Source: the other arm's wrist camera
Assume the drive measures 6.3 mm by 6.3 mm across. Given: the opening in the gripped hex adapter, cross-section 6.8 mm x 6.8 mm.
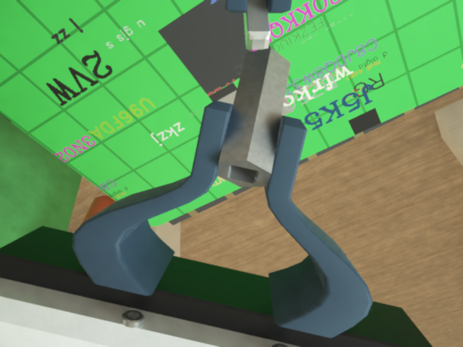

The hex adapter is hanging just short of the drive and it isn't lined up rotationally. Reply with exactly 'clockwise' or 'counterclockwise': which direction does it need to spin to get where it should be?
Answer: counterclockwise

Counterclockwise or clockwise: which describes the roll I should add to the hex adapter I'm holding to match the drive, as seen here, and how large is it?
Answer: Counterclockwise, 3.2°.

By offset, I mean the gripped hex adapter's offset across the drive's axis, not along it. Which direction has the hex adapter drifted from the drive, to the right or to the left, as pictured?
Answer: It has drifted to the right.

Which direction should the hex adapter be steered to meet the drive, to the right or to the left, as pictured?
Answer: It should be steered to the left.

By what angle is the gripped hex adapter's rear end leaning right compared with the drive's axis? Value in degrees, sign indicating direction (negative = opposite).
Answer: -13.6

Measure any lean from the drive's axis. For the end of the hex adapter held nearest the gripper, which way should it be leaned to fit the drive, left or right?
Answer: right

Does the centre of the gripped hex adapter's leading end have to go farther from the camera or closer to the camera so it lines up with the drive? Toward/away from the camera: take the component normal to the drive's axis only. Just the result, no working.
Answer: Closer

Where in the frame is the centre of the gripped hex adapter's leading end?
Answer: (266, 65)

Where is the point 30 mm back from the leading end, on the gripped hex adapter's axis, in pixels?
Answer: (246, 160)

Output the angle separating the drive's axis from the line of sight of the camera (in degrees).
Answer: 42.4°

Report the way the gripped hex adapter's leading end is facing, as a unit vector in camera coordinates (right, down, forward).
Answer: [0.20, -0.87, 0.45]

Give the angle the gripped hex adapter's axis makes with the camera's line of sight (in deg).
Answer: 46.7°

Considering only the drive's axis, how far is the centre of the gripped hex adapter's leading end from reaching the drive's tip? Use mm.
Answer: 7 mm

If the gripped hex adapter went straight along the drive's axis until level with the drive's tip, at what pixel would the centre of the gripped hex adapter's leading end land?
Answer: (264, 47)

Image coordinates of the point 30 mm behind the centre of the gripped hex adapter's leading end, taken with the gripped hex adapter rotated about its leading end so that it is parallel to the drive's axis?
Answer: (276, 160)
